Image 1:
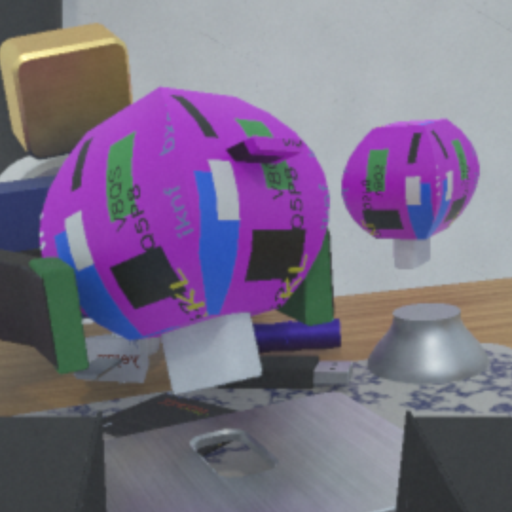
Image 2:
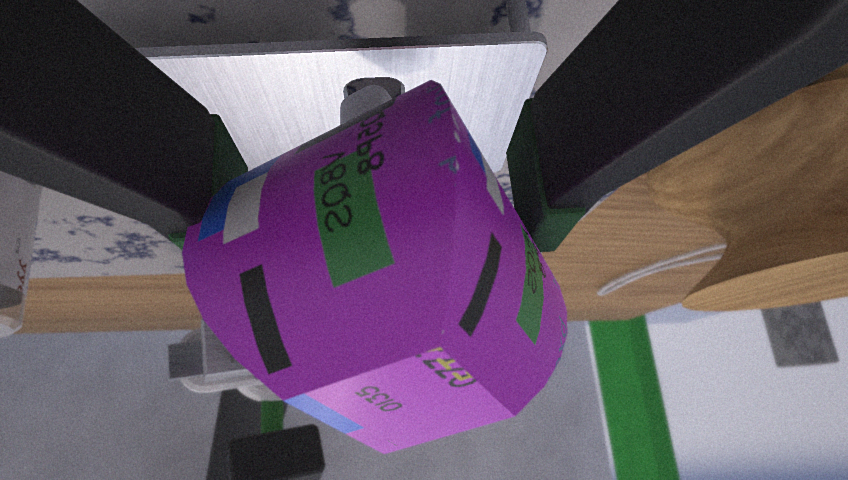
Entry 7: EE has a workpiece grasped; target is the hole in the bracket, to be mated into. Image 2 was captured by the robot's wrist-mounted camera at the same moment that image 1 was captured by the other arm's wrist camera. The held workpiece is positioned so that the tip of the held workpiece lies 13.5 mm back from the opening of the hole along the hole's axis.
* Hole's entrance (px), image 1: (232, 451)
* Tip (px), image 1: (216, 384)
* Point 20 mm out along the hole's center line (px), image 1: (225, 376)
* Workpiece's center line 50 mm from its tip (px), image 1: (177, 198)
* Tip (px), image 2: (384, 127)
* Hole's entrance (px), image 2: (375, 109)
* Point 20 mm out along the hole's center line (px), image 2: (379, 175)
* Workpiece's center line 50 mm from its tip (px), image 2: (398, 295)
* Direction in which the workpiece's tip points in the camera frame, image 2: [-0.10, -0.76, 0.64]
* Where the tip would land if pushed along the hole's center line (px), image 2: (381, 80)
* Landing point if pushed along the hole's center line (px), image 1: (221, 432)

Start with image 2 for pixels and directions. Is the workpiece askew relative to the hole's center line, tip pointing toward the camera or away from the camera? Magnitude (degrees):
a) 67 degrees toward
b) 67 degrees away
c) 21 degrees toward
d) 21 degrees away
d

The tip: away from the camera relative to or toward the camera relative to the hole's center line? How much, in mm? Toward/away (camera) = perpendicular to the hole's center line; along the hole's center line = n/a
Toward, 13.4 mm

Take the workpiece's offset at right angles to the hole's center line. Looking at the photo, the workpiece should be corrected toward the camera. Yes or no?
No

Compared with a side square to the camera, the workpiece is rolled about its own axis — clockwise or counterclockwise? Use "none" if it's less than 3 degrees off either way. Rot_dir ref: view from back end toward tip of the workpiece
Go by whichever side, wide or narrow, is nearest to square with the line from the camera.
Counterclockwise

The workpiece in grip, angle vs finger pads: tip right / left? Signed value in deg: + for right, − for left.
0

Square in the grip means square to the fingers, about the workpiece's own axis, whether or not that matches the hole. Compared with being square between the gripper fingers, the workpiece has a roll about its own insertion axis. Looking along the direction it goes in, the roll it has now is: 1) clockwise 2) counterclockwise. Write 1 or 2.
2

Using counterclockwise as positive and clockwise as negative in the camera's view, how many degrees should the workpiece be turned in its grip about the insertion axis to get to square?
-28°

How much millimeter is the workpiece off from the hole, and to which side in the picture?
2.0 mm to the right

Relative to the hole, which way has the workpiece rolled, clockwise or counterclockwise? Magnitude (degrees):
Counterclockwise, 28 degrees

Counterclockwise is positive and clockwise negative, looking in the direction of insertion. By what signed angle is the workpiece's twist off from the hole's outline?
+28°

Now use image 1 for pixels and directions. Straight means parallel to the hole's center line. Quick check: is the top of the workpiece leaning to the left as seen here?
Yes.

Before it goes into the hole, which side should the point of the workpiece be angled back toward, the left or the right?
It should be angled back toward the left.
